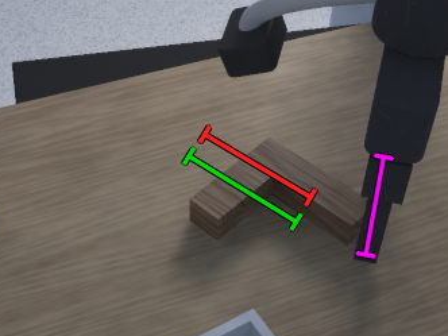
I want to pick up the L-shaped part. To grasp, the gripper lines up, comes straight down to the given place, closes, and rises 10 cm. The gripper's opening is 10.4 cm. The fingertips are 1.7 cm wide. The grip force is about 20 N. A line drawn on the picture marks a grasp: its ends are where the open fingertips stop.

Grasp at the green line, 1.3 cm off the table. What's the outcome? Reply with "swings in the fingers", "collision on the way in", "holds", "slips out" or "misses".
holds
